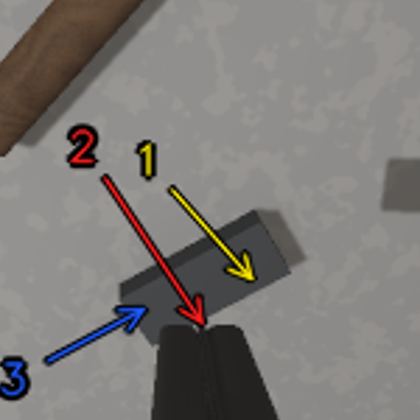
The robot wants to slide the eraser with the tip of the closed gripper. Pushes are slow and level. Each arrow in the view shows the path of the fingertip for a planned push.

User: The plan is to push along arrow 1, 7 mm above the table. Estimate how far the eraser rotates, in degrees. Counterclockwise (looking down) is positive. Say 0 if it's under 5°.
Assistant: -48
